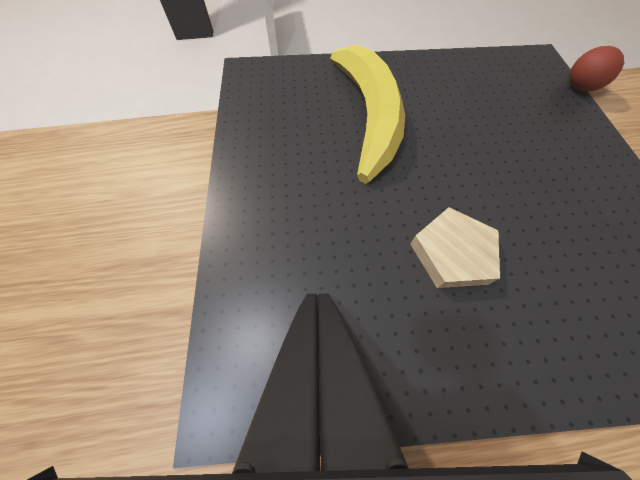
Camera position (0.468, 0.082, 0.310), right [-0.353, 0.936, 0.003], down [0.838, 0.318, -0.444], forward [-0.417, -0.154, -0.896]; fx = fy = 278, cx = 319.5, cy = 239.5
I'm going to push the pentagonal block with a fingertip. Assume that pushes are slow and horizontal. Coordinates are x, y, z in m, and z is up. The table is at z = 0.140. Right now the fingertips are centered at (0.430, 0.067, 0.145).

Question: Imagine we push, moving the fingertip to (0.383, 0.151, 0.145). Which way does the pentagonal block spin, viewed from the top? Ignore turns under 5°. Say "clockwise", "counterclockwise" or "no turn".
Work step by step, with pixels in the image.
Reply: The push goes from (317, 301) to (472, 278).
In the image, it goes mostly right.
The center of mass is at (456, 249).
The push's line passes below the center of mass.
Pushing right, below the center of mass, turns it counterclockwise.
Answer: counterclockwise

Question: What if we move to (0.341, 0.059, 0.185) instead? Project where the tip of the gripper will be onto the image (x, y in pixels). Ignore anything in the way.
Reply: (357, 144)

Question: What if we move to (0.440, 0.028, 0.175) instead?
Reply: (237, 278)

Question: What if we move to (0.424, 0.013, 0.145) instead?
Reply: (242, 263)

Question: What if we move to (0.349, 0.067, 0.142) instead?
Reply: (357, 199)
